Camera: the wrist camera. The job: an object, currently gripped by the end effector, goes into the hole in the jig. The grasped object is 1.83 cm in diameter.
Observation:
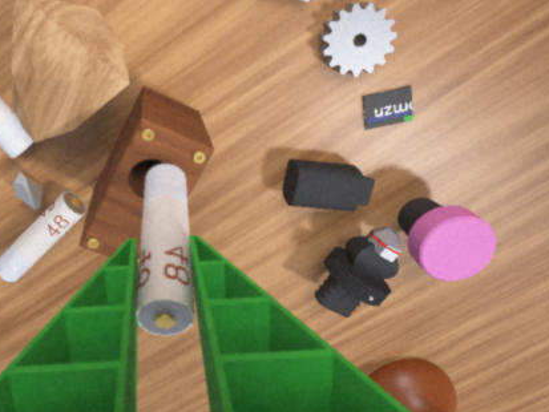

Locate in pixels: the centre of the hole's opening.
[150, 179]
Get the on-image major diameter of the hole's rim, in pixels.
45 px
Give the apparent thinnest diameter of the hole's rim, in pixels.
40 px
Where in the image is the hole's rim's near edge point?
[149, 159]
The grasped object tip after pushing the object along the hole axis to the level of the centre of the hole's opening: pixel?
[165, 177]
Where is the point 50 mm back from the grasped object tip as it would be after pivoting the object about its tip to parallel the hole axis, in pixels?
[172, 252]
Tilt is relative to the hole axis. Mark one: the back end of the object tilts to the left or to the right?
left
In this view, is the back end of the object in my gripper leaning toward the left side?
Yes
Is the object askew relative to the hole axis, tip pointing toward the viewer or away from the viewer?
toward
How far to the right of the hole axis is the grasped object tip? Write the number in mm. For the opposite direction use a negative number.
7
